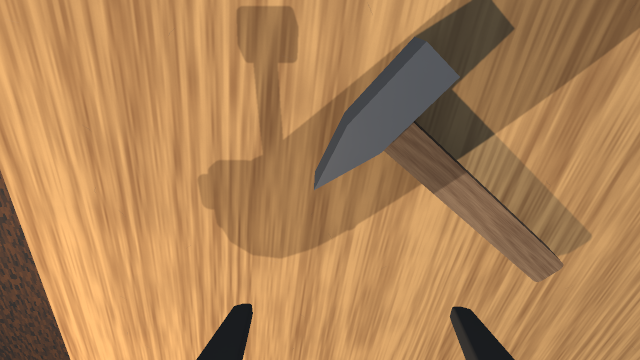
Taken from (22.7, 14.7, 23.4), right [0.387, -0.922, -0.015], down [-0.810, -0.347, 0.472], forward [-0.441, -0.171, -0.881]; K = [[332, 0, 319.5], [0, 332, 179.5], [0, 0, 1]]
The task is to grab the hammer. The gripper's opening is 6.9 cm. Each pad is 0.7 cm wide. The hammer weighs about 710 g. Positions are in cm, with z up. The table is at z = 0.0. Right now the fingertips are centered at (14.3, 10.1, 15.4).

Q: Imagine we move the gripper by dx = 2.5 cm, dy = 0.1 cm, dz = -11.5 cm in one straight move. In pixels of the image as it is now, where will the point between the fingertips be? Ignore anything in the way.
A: (354, 133)

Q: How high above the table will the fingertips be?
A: 3.9 cm

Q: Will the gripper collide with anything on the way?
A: No
